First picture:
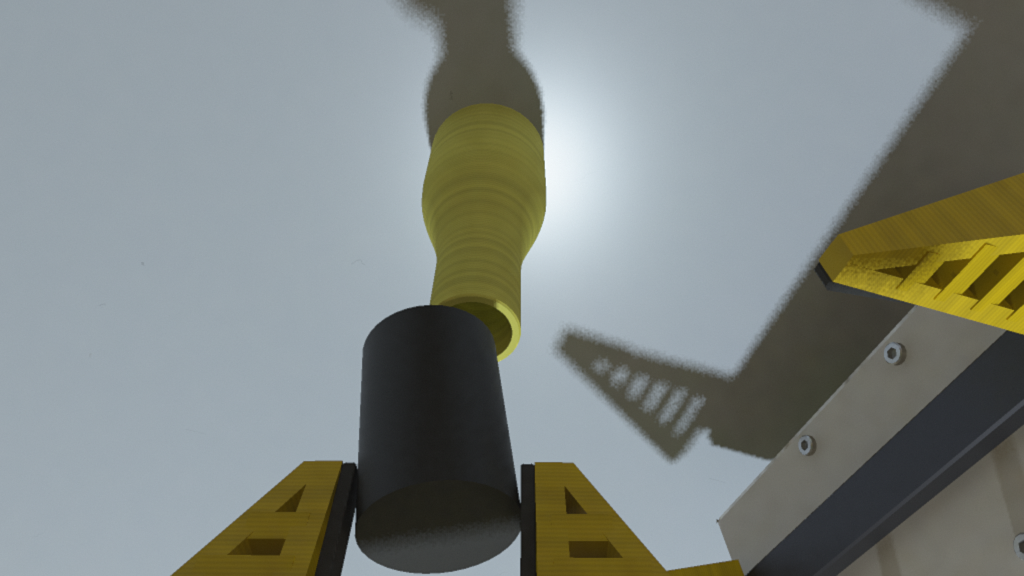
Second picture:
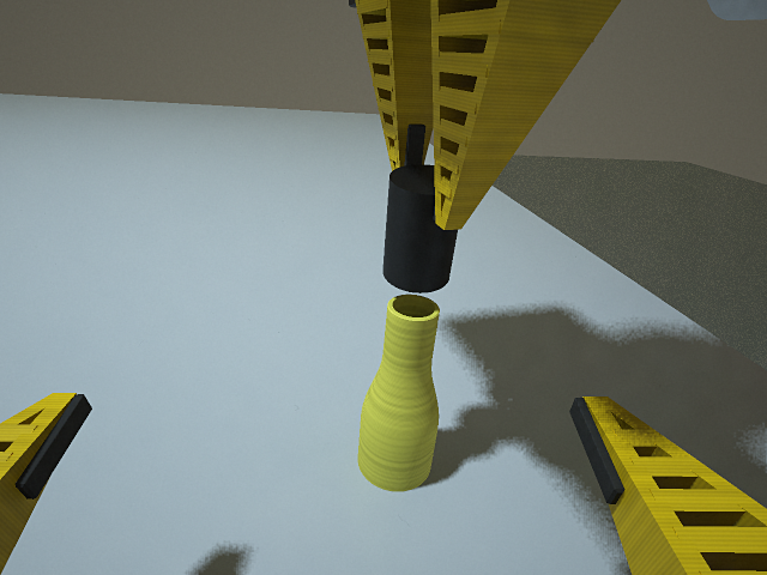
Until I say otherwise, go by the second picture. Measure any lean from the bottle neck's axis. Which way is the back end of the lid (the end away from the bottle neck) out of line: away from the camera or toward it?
Toward it
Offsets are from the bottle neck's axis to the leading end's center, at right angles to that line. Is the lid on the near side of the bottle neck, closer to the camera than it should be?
No
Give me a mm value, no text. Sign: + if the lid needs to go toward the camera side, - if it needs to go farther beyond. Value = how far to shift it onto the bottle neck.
6.5
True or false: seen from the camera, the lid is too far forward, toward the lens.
False
